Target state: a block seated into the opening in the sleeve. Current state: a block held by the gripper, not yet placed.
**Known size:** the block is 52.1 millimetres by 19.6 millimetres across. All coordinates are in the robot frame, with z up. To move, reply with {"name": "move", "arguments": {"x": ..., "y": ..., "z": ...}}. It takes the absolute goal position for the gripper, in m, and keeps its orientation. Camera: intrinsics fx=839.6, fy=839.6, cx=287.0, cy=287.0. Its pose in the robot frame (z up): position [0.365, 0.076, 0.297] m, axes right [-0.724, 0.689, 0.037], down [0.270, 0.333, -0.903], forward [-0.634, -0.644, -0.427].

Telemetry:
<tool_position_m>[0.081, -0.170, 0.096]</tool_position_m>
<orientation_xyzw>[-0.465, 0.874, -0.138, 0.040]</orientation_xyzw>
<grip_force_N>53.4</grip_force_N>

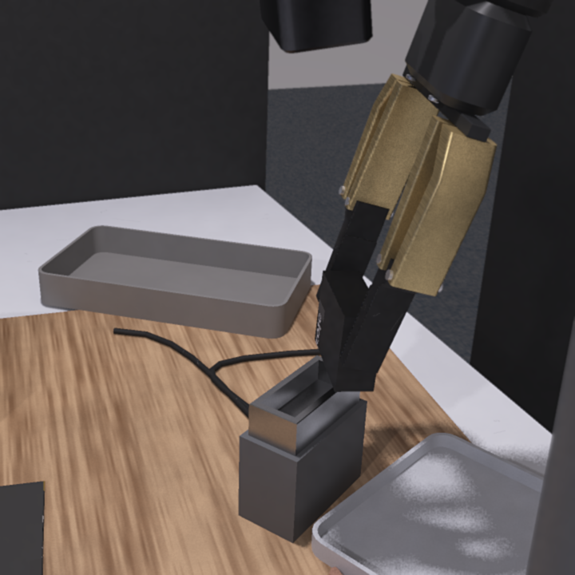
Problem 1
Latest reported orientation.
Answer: [-0.465, 0.874, -0.138, 0.040]
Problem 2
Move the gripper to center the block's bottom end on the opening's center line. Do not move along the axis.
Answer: {"name": "move", "arguments": {"x": 0.100, "y": -0.176, "z": 0.096}}
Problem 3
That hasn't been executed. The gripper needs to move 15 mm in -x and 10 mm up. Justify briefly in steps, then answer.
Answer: Now at [0.081, -0.170, 0.096]
Move by [-0.015, 0.000, 0.010]
x: 0.081 - 0.015 = 0.066
y: -0.170 + 0.000 = -0.170
z: 0.096 + 0.010 = 0.106
So: {"name": "move", "arguments": {"x": 0.066, "y": -0.170, "z": 0.106}}
